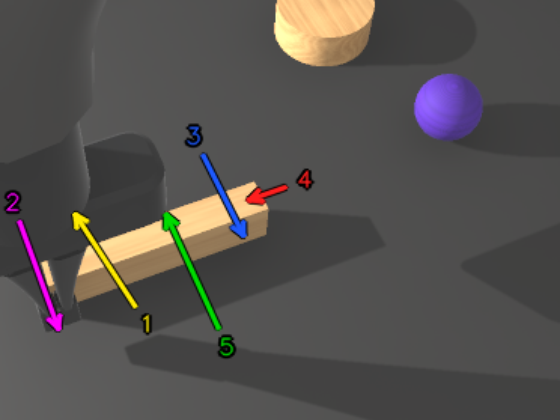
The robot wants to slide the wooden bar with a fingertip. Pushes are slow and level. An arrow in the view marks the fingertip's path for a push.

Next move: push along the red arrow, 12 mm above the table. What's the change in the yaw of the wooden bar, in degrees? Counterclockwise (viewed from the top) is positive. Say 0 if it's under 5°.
0
